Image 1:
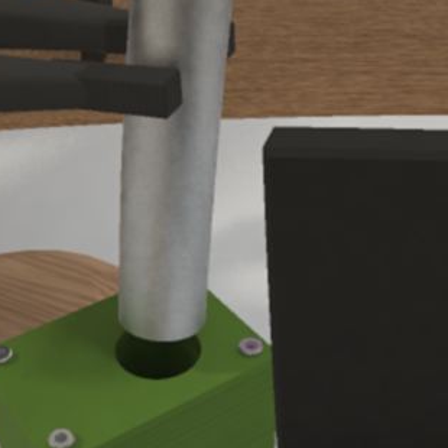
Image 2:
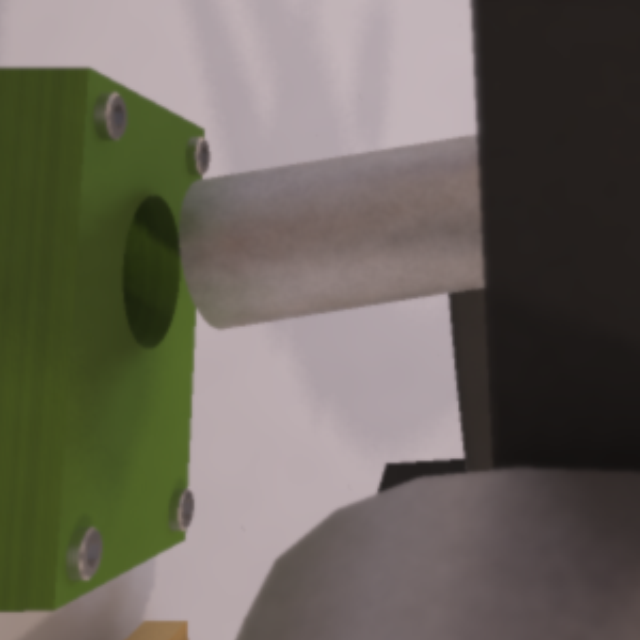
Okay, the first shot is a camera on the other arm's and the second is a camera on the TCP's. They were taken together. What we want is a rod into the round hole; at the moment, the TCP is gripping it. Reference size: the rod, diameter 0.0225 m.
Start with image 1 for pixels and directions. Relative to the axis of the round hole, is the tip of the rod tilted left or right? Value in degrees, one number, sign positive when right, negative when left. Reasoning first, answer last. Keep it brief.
Tip at [162, 317]
50 mm back along its center line: [171, 130]
If it were straight, that would be at [155, 144]
The difference has a component of 16.4 px right
At about 4.39 px/mm, that's 16.4 / 4.39 = 3.7 mm
Its rear end leans asin(3.7 / 50) = 4° that way, so its tip points left
=> -4

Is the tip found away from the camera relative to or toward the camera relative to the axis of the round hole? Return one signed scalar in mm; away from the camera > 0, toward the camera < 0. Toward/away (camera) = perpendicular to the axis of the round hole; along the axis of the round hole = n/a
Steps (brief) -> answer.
Image 1: tip at [162, 317], round hole at [158, 349]
Image 2: tip at [213, 253], round hole at [153, 271]
Let g be the gap along the axis, d the offset away from image 1's camera, and s the offset to the right in image 1
s ≈ 1.6 mm
In image 1 it looks 8.1 mm out along the axis: 0.74 g + 0.68 d = 8.1
In image 2 it looks 8.1 mm out along the axis: 0.94 g - 0.29 d + 0.19 s = 8.1
Solving: g = 9.0 mm, d = 2.2 mm
=> 2.2

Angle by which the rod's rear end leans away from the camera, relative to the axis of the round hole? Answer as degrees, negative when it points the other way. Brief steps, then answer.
Tip at [162, 317]
50 mm back along its center line: [171, 130]
If it were straight, that would be at [155, 144]
The difference has a component of 16.2 px away from the camera
At about 2.11 px/mm, that's 16.2 / 2.11 = 7.7 mm
Its rear end leans asin(7.7 / 50) = 9° that way, so its tip points toward the camera
=> 9

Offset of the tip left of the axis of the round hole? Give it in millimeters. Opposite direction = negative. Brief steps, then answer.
Tip at [162, 317], round hole at [158, 349]
Gap along the axis ≈ 9.0 mm
Pushed straight in, it lands at [163, 343]
Its miss has a component of 6.0 px right
Scale that way ≈ 3.79 px/mm
Offset = 6.0 / 3.79 = 1.6 mm
=> -1.6

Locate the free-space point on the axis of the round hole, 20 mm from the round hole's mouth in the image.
[154, 288]

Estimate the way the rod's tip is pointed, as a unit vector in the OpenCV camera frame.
[-0.15, 0.88, 0.45]

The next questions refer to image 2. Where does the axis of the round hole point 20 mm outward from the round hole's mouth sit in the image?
[289, 269]

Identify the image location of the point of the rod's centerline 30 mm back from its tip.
[411, 221]

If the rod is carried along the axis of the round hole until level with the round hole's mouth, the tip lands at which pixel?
[151, 254]

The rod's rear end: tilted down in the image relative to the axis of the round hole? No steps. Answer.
No

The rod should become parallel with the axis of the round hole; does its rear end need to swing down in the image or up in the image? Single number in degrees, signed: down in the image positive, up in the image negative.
8
